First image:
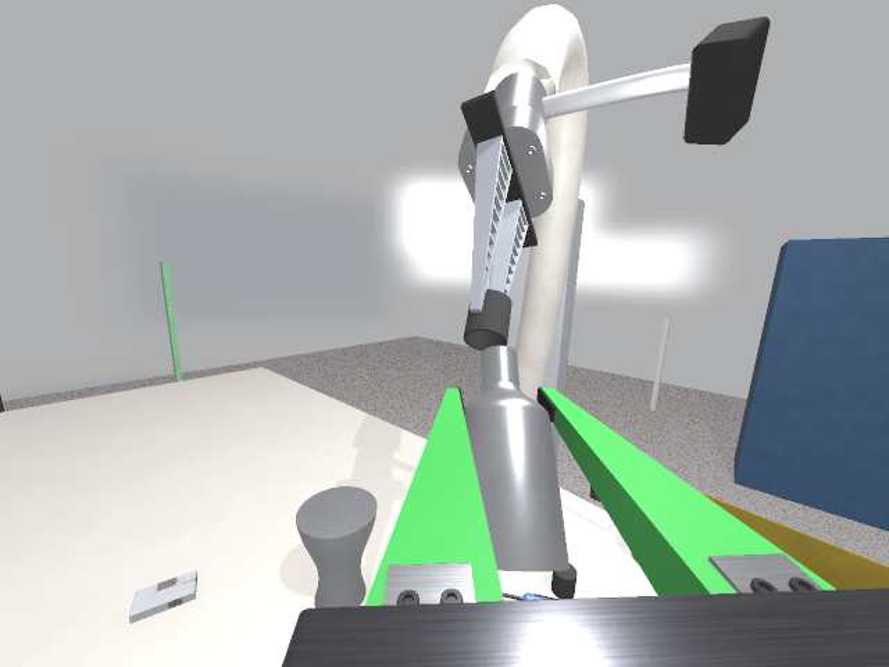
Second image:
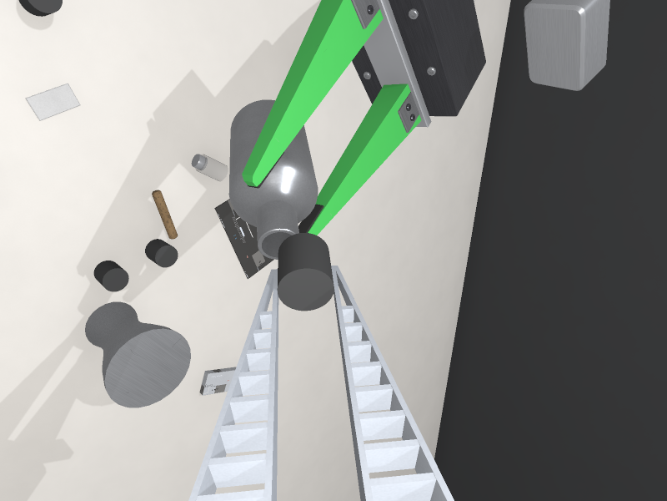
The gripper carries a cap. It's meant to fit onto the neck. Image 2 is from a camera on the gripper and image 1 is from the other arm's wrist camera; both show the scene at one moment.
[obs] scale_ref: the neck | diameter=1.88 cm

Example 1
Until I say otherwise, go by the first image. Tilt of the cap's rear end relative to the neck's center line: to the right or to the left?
right
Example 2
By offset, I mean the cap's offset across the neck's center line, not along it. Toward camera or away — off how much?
8.7 mm toward the camera.
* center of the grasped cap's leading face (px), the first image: x=485, y=341
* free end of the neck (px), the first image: x=498, y=353
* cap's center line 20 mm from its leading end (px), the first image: x=489, y=309
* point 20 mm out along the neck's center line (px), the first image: x=496, y=321
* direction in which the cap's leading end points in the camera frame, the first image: [-0.18, 0.86, -0.47]
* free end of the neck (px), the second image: x=279, y=245
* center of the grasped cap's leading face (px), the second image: x=303, y=253
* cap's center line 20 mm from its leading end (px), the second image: x=305, y=283
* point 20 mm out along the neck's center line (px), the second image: x=282, y=279
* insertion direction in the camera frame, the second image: [-0.16, -0.70, 0.70]
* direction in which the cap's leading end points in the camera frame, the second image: [-0.09, -0.59, 0.80]
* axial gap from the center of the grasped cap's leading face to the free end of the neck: 3.0 mm
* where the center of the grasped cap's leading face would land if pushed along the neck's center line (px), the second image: x=303, y=248
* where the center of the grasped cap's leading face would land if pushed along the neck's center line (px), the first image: x=485, y=346
